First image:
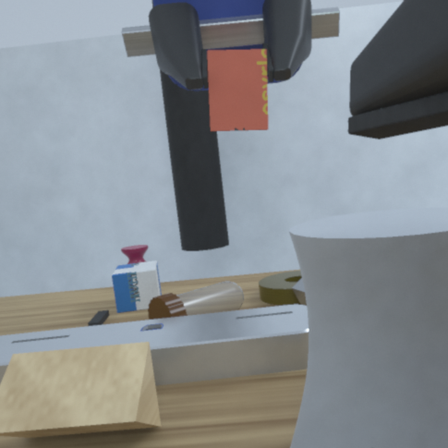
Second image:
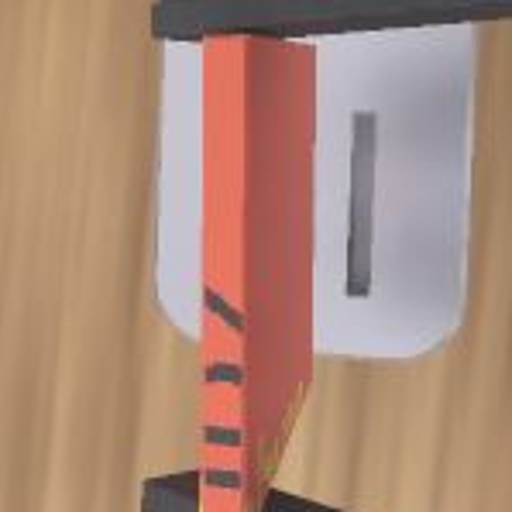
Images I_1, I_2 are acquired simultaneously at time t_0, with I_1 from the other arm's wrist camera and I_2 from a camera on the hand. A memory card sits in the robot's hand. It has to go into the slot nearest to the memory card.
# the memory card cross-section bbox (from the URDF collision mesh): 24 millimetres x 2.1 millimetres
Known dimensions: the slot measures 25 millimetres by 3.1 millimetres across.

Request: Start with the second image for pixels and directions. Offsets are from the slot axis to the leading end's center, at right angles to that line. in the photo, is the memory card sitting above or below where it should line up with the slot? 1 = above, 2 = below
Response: 1
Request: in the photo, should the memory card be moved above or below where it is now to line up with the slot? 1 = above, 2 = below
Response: 2
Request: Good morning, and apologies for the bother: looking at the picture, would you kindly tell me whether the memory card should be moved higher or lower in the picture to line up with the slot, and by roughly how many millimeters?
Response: Lower, by 2 mm
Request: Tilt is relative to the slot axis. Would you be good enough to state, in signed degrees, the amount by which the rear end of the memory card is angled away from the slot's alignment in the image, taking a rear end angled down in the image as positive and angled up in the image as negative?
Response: +4°
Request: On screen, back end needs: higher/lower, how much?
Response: Higher, 4°
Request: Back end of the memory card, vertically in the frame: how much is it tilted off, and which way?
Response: 4°, down
